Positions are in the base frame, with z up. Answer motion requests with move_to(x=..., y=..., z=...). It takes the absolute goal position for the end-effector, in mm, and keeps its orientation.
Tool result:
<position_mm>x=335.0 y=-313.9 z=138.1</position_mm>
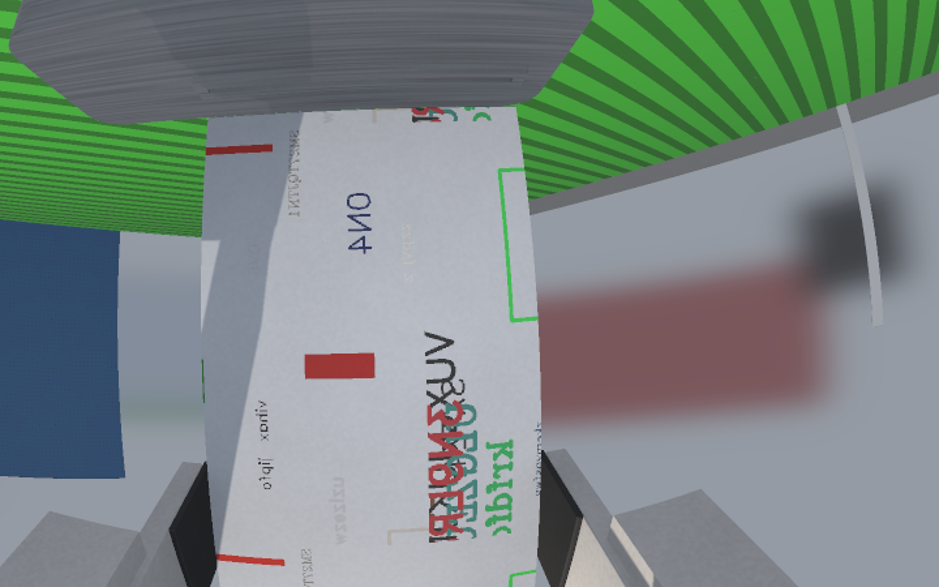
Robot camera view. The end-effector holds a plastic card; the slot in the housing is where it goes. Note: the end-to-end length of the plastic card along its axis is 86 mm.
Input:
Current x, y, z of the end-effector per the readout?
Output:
x=335.0 y=-313.9 z=138.1

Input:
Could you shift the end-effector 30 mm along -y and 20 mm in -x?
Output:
move_to(x=315.0, y=-343.9, z=138.1)

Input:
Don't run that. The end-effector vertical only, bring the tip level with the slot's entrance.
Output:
move_to(x=335.0, y=-313.9, z=132.7)
